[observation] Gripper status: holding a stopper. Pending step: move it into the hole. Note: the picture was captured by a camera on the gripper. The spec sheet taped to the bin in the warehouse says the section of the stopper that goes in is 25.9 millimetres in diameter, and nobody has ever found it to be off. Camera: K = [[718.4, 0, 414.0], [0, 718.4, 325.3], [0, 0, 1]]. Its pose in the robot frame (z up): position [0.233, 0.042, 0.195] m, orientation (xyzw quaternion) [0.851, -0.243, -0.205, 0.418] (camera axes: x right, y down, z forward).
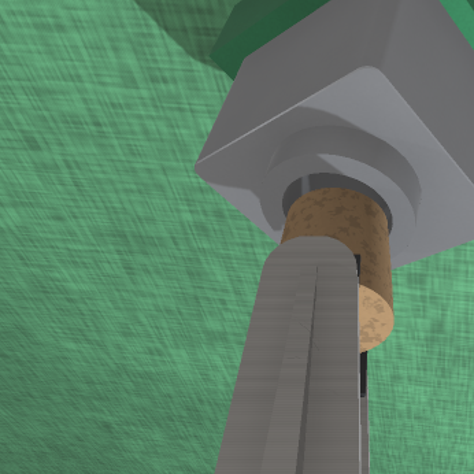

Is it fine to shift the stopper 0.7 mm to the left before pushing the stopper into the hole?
Not yet. Tilt the stopper's rear end 8 degrees to the left and 4 degrees further from the camera, pivoting on its leading end. Then make that move, and push it straight in.
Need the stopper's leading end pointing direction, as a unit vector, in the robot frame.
[-0.14, 0.07, -0.99]
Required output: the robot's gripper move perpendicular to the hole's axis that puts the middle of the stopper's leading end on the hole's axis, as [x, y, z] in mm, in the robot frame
[-0.6, 0.4, 0.0]
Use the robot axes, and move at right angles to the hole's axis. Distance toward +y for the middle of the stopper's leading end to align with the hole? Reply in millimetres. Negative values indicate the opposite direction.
0.4
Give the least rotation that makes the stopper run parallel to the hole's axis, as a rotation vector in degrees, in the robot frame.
[-4, -8, 0]
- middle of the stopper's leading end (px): (337, 225)
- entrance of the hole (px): (337, 215)
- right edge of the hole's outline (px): (391, 231)
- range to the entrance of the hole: 17.5 cm
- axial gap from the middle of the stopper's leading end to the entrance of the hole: 3.2 mm
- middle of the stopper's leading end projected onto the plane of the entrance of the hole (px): (340, 215)
